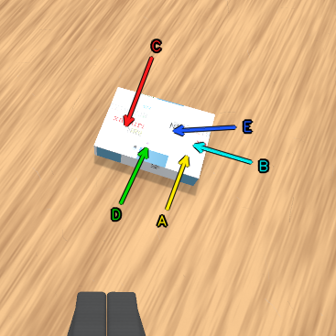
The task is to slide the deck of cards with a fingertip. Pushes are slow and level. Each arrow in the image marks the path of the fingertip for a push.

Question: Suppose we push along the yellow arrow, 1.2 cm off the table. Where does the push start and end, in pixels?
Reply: From [167, 208] to [186, 157]

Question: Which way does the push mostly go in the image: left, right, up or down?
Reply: up

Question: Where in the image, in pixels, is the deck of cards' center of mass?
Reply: [154, 134]

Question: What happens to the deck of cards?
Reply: It slides, and turns counterclockwise by about 20° (seen from above).
